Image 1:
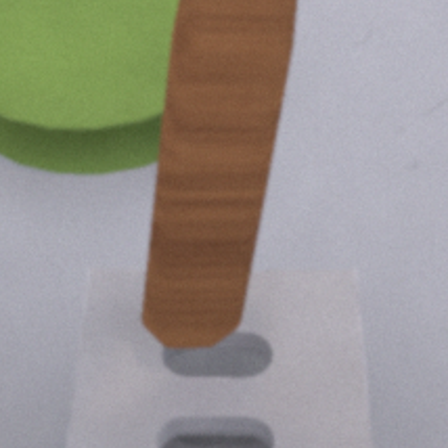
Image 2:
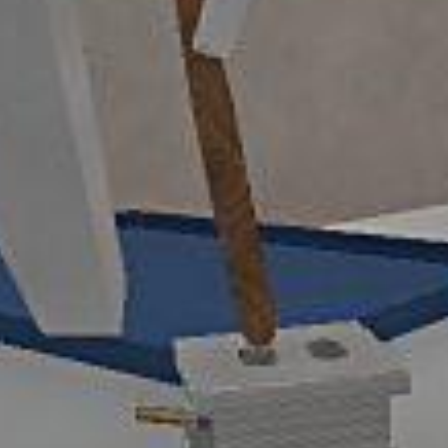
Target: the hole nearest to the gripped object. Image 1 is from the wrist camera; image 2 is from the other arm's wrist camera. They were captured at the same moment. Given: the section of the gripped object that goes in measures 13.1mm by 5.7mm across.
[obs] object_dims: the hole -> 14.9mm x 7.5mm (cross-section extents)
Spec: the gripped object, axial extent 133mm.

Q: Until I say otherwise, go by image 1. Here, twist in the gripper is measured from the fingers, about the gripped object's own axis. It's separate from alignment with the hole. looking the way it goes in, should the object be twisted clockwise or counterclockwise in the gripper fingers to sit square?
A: clockwise
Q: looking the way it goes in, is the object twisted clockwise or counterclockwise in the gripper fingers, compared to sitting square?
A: counterclockwise
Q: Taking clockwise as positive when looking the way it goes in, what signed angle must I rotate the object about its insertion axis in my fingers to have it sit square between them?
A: 10°
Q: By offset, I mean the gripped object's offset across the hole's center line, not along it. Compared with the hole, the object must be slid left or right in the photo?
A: Right
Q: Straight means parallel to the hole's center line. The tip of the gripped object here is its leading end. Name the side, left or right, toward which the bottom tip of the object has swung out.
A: left
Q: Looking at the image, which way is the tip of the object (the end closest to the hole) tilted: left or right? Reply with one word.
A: left
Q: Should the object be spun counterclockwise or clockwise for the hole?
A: Clockwise
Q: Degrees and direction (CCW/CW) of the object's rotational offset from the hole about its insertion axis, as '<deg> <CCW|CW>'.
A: 10 CCW
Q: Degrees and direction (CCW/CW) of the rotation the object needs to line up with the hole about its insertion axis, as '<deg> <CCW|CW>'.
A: 10 CW
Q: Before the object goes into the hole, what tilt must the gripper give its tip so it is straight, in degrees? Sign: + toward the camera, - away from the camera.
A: -7°
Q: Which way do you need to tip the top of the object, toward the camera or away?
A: toward
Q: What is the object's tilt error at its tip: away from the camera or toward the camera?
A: The tip is off by 7° toward the camera.
